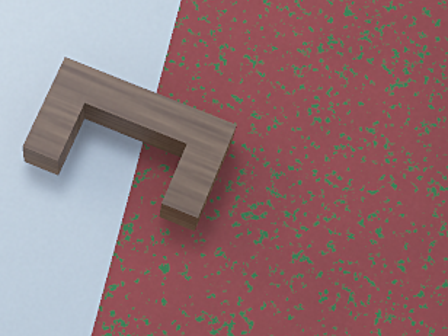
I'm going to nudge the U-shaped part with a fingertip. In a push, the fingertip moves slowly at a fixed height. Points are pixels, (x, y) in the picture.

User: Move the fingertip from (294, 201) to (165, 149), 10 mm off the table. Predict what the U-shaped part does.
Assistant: It slides along with almost no turn.
